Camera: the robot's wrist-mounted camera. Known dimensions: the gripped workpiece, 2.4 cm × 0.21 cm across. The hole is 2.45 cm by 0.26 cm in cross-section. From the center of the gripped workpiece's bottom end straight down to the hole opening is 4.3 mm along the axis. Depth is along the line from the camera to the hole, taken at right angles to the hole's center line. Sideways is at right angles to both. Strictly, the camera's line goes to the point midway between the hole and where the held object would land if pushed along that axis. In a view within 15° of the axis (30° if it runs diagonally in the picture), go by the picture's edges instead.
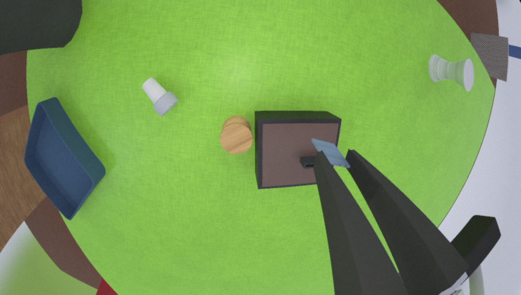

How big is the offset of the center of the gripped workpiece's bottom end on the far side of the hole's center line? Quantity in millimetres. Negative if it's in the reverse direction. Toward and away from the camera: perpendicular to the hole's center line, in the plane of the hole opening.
-18.6
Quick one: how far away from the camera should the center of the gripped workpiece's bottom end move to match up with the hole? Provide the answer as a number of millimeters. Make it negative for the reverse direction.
18.6
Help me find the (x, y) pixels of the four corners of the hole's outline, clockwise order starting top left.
x=306, y=164, x=329, y=163, x=329, y=165, x=305, y=167
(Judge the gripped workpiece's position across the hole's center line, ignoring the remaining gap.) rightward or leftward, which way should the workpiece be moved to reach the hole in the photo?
leftward
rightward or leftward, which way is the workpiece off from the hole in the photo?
rightward
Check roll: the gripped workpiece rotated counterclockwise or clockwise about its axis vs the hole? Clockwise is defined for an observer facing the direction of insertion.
clockwise
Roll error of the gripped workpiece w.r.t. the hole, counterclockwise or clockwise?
clockwise
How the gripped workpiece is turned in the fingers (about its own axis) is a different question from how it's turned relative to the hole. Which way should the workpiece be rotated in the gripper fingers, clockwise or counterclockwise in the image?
Counterclockwise
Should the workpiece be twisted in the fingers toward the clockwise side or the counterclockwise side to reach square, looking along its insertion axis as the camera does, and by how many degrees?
the counterclockwise side, 16 degrees
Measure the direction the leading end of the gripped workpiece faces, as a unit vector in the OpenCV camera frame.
[-0.11, -0.57, 0.82]
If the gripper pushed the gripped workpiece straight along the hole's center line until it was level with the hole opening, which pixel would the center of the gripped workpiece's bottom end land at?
x=320, y=140
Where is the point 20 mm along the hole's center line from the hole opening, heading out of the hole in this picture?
x=326, y=176
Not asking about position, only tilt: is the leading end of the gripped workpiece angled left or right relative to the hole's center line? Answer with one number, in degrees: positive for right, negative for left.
7
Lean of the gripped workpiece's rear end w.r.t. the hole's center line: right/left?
left
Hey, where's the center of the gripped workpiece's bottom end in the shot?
x=322, y=141
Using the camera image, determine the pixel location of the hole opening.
x=318, y=165
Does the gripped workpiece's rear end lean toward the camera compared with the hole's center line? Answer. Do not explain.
no
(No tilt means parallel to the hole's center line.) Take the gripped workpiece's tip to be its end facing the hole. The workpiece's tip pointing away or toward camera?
toward
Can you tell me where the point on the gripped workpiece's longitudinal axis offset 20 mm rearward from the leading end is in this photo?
x=332, y=155
